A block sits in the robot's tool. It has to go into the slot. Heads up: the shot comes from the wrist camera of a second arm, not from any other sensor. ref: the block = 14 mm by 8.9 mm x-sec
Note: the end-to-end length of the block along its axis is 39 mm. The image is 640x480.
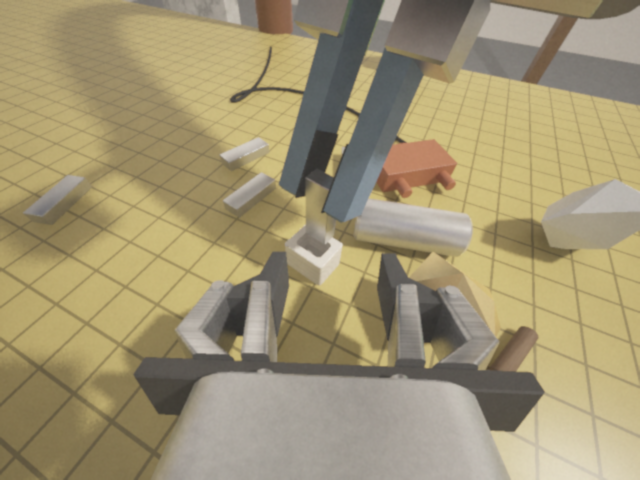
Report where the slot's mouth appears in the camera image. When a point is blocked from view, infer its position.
(313, 243)

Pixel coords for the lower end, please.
(319, 233)

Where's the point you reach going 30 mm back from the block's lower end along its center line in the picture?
(322, 193)

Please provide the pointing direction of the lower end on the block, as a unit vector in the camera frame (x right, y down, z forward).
[-0.04, 0.62, 0.79]

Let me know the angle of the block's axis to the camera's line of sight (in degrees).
39 degrees

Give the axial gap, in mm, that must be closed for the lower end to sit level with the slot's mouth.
3.0 mm

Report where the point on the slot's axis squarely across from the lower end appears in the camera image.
(313, 240)

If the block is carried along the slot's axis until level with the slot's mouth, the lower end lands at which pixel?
(319, 237)

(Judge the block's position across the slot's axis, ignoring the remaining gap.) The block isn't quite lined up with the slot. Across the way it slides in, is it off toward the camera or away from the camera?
away

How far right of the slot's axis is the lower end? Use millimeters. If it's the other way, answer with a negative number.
3.1

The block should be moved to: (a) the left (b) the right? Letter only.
a

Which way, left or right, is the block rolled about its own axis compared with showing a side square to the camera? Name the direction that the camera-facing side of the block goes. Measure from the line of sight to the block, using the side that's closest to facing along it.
Left

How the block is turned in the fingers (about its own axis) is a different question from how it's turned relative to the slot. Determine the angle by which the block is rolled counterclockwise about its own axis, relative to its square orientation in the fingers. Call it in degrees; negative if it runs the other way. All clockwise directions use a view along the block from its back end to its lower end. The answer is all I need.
0
